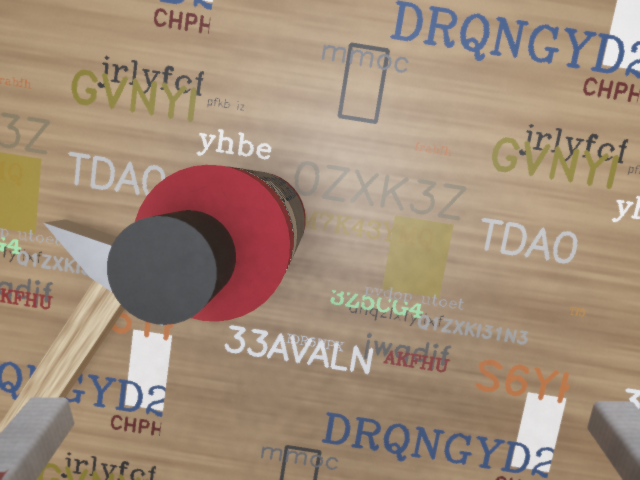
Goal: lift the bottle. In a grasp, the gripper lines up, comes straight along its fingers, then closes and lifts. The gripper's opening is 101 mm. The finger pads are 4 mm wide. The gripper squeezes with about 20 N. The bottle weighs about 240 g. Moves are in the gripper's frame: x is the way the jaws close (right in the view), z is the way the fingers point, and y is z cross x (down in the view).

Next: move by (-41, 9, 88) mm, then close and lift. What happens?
It's held firmly, and lifts cleanly.

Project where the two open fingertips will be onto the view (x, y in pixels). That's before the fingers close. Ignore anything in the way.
(90, 263) and (353, 264)

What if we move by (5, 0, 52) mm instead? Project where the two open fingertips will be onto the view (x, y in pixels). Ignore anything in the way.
(177, 286) and (513, 287)

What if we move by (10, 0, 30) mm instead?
(170, 325) and (564, 327)

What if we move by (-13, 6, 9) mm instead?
(39, 401) and (500, 404)

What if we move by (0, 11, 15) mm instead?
(114, 399) and (543, 403)

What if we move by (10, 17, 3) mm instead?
(143, 459) and (612, 464)
